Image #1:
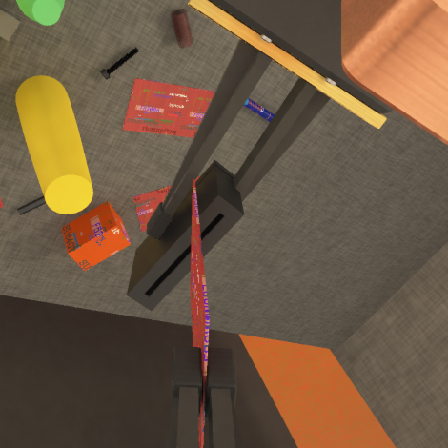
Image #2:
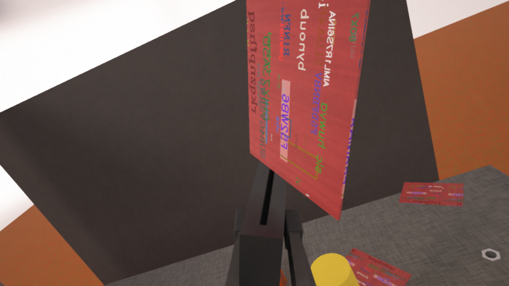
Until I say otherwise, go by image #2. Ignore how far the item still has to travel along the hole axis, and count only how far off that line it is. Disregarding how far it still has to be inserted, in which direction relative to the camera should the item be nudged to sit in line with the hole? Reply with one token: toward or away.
away
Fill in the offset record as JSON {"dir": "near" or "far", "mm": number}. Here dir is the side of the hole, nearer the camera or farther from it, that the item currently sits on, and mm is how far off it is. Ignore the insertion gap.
{"dir": "near", "mm": 15.7}
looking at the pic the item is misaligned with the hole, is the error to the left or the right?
to the right
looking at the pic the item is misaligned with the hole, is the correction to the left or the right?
to the left
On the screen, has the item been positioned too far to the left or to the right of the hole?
It has been positioned too far to the right.
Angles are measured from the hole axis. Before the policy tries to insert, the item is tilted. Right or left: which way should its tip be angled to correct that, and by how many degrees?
Left, 2 degrees
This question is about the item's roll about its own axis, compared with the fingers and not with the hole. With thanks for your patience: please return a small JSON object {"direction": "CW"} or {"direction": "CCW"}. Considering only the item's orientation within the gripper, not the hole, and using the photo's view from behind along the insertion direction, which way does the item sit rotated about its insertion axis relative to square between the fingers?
{"direction": "CCW"}
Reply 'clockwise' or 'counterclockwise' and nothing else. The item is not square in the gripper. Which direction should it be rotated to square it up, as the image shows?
clockwise
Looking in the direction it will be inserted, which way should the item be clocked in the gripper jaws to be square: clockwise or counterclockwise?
Clockwise
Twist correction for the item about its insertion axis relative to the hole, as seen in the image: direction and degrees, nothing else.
clockwise 38°
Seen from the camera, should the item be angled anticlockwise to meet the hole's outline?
No
